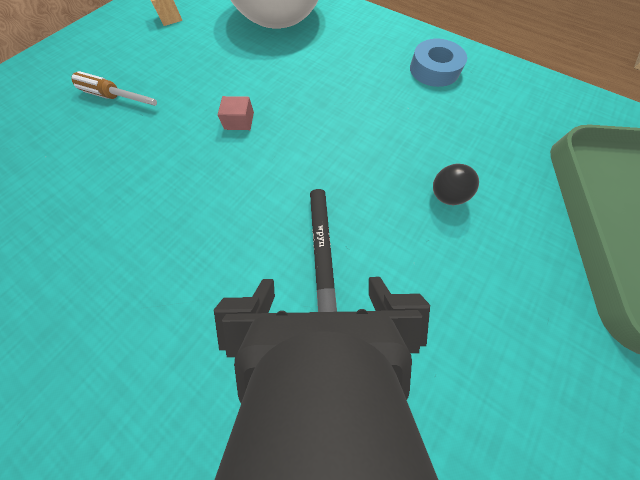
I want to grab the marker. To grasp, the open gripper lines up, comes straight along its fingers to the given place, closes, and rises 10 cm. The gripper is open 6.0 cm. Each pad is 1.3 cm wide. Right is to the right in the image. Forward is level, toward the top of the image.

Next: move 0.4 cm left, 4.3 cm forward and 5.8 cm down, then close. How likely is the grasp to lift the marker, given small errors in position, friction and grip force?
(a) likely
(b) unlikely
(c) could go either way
a

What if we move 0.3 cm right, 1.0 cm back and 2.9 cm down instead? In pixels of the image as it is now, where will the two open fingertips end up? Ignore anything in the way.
(285, 308) and (366, 306)

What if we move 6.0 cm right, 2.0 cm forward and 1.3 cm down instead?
(362, 263) and (445, 261)

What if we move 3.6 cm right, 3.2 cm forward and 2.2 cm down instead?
(329, 251) and (407, 249)

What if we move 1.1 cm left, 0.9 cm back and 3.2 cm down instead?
(267, 307) and (347, 306)
